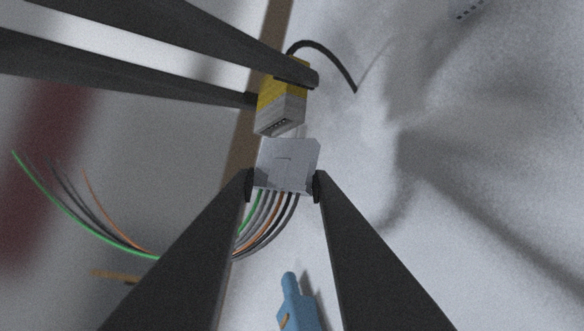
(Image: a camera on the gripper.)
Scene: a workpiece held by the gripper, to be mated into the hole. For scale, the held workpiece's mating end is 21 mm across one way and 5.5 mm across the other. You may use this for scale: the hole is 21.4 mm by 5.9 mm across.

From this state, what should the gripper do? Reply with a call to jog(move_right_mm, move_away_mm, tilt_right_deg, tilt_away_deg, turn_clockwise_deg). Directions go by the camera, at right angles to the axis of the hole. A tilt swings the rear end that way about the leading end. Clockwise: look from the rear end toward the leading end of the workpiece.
jog(-5.9, 3.2, 8, 4, -33)

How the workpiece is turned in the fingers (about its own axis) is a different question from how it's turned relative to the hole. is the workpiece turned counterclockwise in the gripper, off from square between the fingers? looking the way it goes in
yes

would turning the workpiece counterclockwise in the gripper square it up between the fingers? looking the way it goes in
no

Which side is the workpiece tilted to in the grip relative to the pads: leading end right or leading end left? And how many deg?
right, 13°

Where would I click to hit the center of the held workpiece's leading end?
(291, 140)

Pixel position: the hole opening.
(277, 128)

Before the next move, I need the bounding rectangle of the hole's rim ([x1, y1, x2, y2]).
[258, 117, 298, 136]

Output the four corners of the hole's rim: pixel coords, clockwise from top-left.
(258, 133), (284, 117), (298, 122), (271, 136)

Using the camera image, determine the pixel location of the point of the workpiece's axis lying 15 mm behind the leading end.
(282, 179)

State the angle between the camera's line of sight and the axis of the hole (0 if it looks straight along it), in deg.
69°

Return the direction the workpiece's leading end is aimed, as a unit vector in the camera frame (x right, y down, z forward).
[0.23, -0.92, 0.33]

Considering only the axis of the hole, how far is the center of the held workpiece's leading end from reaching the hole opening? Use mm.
5 mm

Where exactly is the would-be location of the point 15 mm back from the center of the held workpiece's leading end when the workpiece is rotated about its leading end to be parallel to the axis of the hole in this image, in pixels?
(287, 181)

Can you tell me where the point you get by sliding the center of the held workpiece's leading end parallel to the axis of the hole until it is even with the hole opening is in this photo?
(293, 126)
